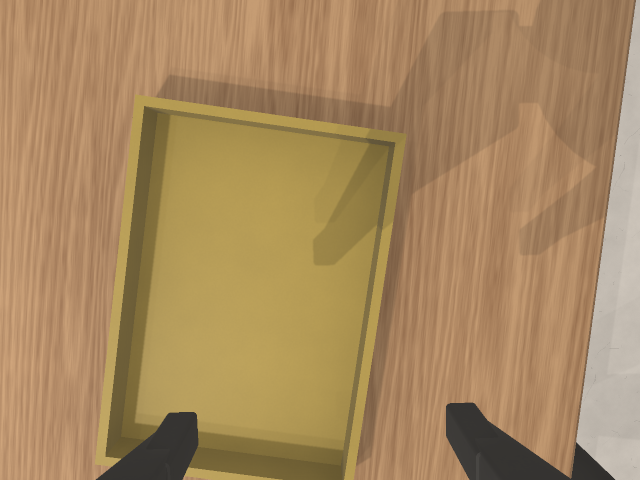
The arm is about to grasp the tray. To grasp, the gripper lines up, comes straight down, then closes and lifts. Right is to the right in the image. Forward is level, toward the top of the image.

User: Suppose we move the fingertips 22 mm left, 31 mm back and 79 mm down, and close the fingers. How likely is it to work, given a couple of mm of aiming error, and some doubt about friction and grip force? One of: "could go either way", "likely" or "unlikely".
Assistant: unlikely

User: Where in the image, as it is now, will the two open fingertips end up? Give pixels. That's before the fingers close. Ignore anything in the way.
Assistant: [188, 418] and [351, 413]

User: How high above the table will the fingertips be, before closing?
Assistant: 13 mm
